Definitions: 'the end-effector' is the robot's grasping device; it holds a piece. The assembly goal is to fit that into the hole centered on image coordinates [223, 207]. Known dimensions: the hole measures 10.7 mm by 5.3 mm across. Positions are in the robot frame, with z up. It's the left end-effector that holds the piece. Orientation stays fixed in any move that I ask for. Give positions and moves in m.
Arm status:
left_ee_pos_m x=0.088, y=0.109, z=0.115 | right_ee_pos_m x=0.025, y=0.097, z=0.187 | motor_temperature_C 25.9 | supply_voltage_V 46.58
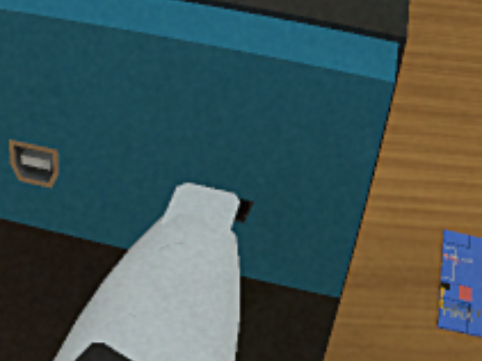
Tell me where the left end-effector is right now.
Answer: x=0.088, y=0.109, z=0.115
